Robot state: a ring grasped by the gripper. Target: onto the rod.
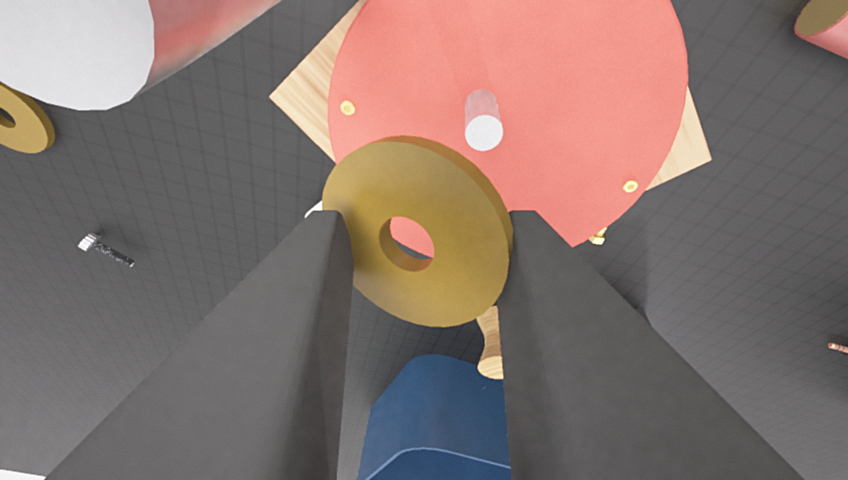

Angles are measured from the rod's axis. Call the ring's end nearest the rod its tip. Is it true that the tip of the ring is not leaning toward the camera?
Yes

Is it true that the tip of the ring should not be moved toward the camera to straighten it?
No

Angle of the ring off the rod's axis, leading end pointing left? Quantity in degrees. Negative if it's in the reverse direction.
-20

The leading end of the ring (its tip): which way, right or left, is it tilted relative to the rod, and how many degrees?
Right, 20°
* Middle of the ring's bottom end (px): (416, 234)
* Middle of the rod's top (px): (483, 133)
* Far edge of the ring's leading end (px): (414, 307)
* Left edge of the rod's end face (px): (465, 133)
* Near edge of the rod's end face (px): (485, 115)
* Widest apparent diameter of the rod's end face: 38 px
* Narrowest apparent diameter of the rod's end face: 34 px
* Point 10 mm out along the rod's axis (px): (485, 148)
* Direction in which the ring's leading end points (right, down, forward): [0.42, -0.47, 0.77]
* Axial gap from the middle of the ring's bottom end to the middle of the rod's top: 47.2 mm
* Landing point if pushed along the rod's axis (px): (432, 133)
